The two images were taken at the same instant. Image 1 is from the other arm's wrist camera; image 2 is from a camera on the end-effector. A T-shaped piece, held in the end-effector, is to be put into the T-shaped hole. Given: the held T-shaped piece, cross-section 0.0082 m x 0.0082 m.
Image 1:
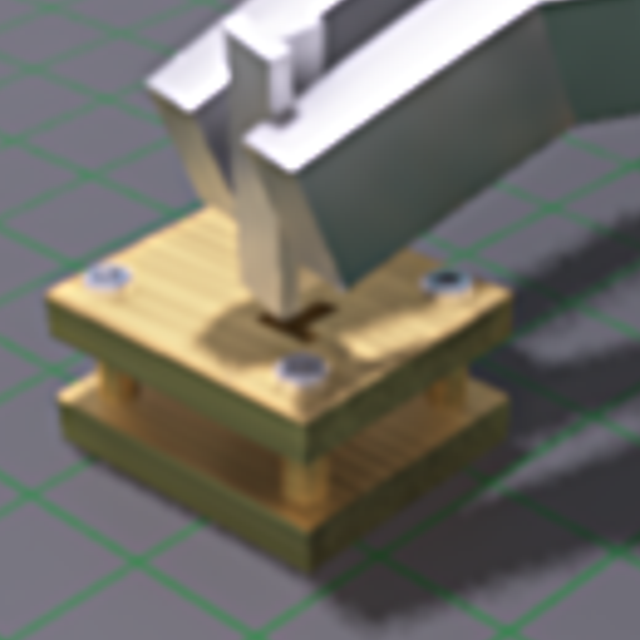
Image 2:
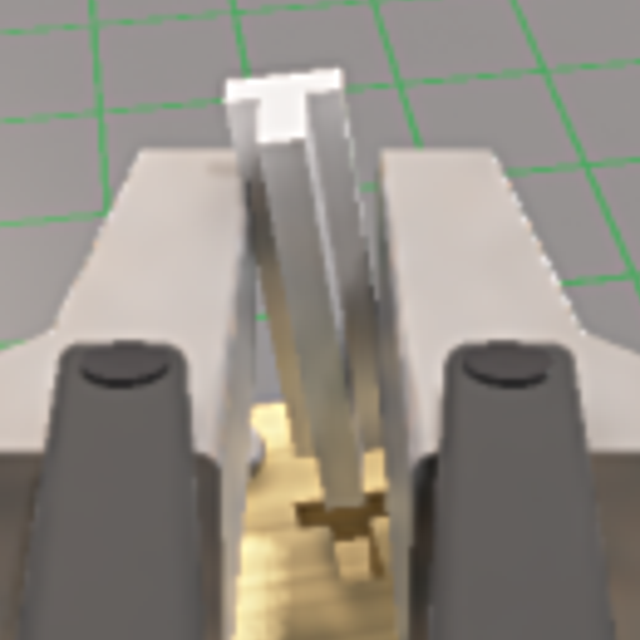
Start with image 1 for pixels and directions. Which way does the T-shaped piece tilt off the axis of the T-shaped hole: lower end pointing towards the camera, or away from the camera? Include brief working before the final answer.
If it were straight, the T-shaped piece would be seen about 60° from end-on
It's seen about 50° from end-on
Its back end leans 60 - 50 = 10° towards the camera, so its lower end points away from the camera
So: Away
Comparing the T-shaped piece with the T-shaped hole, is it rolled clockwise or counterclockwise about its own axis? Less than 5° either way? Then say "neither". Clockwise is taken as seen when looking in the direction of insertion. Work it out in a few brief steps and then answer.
Across its lower end, its midline runs from (260, 301) to (319, 272)
Matched to the T-shaped hole, that would run from (264, 304) to (314, 269)
So it's rolled about 11° clockwise
So: Clockwise
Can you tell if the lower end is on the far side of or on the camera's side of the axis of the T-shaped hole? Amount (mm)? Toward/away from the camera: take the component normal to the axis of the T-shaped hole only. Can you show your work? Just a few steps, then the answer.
Image 1: lower end at (289, 286), T-shaped hole at (305, 317)
Image 2: lower end at (345, 468), T-shaped hole at (353, 537)
Let g be the gap along the axis, d the offset away from image 1's camera, and s the offset to the right in image 1
s ≈ -1.6 mm
In image 1 it looks 3.6 mm out along the axis: 0.85 g + 0.52 d = 3.6
In image 2 it looks -0.8 mm across the axis (right is positive): 0.84 d - 0.54 s = -0.8
Solving: g = 5.4 mm, d = -2.0 mm
So: 2.0 mm to the camera's side
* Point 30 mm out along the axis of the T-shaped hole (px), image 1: (297, 80)
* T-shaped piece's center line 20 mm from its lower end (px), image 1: (283, 143)
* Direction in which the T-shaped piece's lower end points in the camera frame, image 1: [0.00, 0.57, 0.82]
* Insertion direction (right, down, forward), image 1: [0.01, 0.70, 0.72]
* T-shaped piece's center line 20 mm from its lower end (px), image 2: (311, 273)
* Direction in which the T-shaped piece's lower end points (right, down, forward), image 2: [0.13, 0.85, 0.51]
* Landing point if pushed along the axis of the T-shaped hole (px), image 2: (344, 511)
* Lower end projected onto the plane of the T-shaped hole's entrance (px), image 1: (291, 327)
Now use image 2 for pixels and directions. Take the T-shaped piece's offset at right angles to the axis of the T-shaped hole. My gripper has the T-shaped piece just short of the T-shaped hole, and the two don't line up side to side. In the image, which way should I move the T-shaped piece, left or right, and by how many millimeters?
Right, 0.8 mm
